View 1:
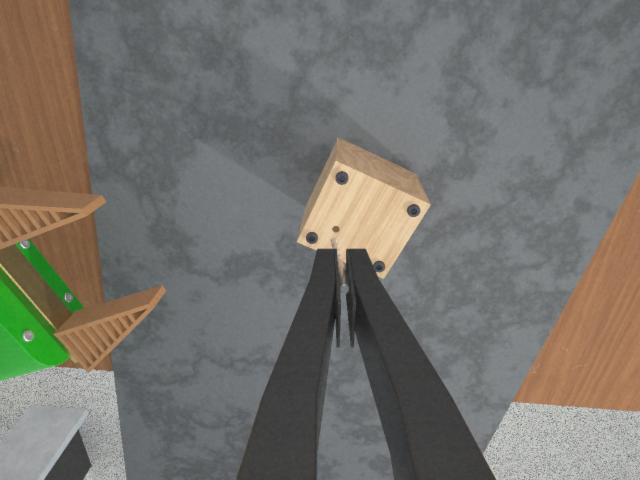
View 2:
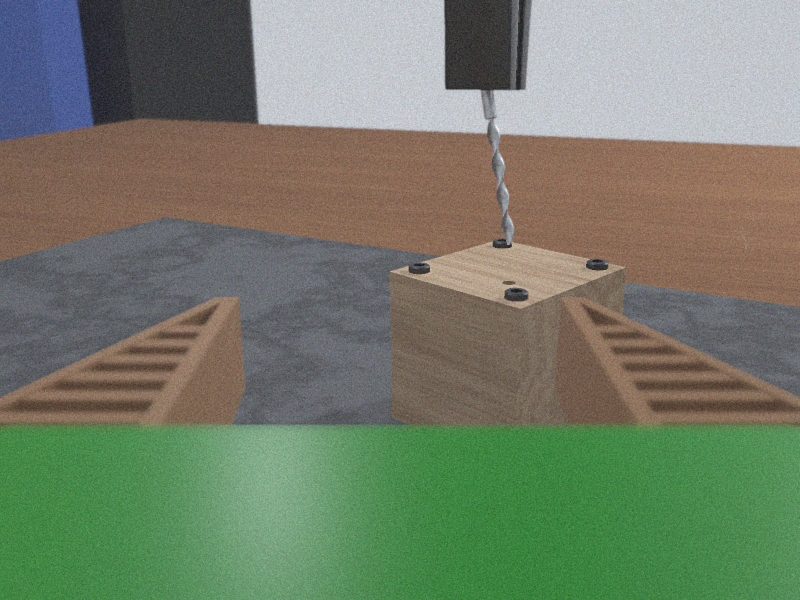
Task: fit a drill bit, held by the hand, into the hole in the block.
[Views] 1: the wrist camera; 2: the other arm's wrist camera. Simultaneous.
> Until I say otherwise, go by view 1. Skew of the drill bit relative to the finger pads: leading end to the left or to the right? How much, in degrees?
left, 1°
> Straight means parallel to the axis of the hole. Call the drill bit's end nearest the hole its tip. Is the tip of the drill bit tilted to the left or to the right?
The tip is tilted to the left.
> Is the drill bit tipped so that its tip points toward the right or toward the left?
Its tip points toward the left.
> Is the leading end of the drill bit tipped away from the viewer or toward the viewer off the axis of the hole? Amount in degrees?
away, 12°
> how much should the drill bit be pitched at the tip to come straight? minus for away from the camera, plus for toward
+12°
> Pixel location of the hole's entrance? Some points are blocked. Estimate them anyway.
[335, 229]
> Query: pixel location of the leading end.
[333, 239]
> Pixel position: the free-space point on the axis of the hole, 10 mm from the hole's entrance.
[335, 239]
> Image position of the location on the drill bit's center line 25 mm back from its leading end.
[337, 257]
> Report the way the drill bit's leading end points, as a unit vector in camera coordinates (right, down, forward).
[-0.02, -0.27, 0.96]
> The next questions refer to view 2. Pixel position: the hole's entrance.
[508, 282]
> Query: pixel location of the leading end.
[509, 243]
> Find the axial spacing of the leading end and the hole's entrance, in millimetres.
10.3 mm
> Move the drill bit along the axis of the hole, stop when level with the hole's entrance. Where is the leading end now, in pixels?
[508, 283]
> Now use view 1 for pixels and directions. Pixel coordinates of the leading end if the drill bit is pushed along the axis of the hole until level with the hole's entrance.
[334, 229]
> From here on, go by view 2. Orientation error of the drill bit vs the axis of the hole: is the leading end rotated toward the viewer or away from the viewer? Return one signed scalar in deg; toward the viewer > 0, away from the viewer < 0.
8
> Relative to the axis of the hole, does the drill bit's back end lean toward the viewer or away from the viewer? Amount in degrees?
away, 8°
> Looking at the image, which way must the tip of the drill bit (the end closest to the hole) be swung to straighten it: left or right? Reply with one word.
left
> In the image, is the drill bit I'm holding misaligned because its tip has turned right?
Yes
